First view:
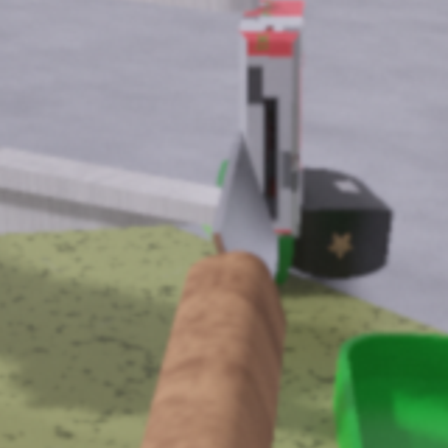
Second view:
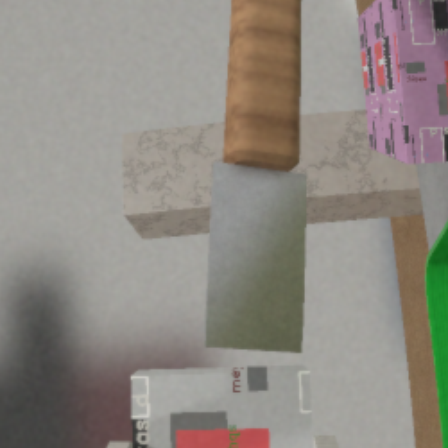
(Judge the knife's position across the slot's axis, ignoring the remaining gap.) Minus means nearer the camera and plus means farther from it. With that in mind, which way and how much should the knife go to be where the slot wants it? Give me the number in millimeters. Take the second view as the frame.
+2.4 mm
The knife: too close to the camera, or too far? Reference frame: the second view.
Too close
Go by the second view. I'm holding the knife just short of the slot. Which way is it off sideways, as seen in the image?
Right.
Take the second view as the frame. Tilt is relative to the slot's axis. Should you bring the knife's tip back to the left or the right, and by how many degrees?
The right, 4°
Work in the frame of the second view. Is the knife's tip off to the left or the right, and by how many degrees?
The left, 4°
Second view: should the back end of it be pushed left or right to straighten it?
left
